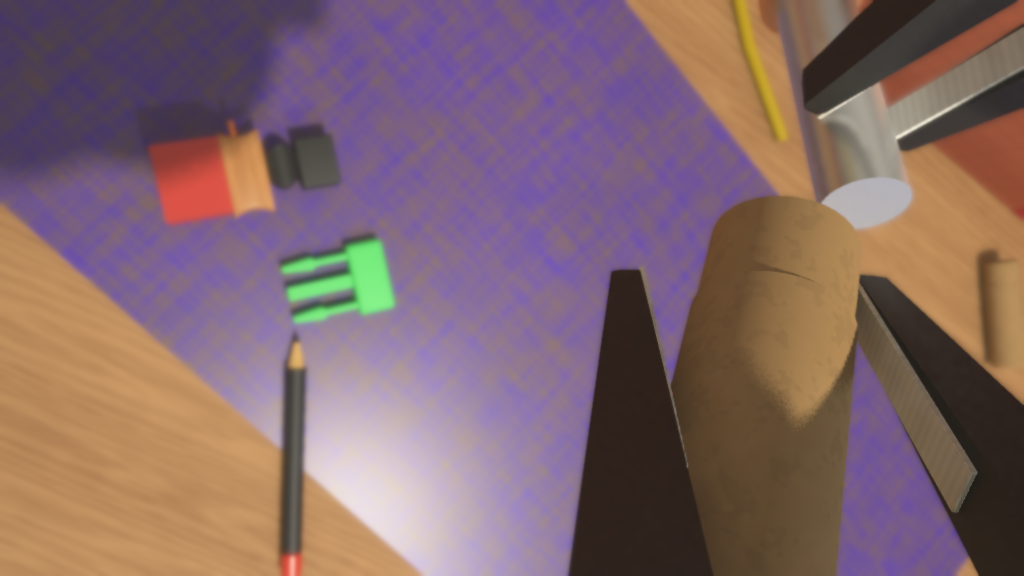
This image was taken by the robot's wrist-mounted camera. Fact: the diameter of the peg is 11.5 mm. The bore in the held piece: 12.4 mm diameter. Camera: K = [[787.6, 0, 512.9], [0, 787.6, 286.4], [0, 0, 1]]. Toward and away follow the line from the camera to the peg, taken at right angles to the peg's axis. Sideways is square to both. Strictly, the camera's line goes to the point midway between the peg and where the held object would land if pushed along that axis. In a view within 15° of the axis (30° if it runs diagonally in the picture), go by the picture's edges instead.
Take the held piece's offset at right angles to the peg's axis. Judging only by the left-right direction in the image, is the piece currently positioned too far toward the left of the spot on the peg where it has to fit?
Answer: Yes

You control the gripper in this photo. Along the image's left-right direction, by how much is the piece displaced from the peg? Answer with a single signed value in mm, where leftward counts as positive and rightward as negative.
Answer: +10.4 mm

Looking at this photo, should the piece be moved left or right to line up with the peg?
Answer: It should be moved right.

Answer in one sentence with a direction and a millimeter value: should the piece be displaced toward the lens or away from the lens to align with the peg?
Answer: It should be displaced 5.6 mm away from the lens.

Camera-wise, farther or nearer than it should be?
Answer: Nearer

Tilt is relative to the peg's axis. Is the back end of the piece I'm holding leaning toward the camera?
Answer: Yes.

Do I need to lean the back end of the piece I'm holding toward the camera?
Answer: No.

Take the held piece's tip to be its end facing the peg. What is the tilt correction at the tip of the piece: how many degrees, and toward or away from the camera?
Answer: 13.6° toward the camera

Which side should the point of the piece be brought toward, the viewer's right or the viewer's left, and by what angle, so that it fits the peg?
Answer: The viewer's left, 13.1°

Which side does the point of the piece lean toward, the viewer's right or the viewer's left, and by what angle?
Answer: The viewer's right, 13.1°
